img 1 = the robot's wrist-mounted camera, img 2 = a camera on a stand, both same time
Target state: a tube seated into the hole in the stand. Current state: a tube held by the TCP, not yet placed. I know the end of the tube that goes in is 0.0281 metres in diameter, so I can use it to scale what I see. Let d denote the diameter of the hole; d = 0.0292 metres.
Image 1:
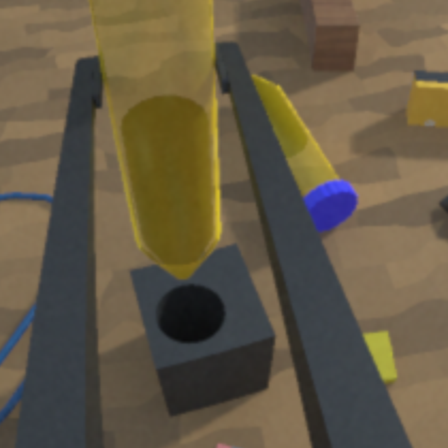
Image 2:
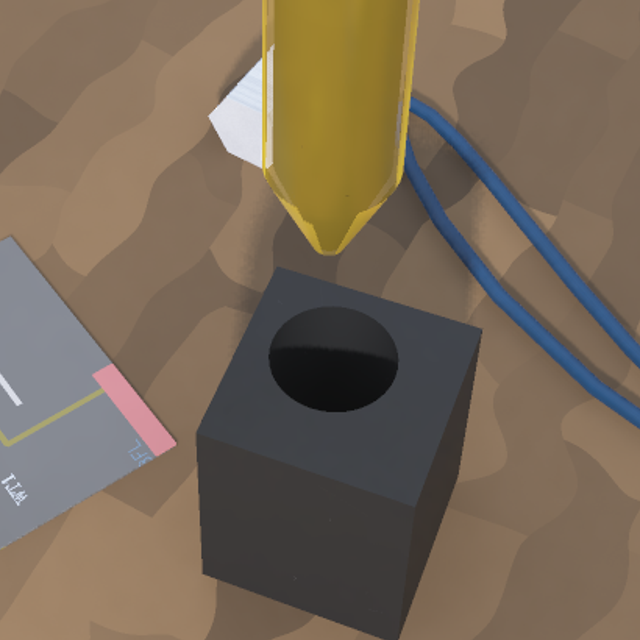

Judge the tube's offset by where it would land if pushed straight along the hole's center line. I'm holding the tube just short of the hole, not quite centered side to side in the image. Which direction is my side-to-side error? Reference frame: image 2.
Leftward.
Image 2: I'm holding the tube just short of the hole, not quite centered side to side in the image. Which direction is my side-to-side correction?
Rightward.
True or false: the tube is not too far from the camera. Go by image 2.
False
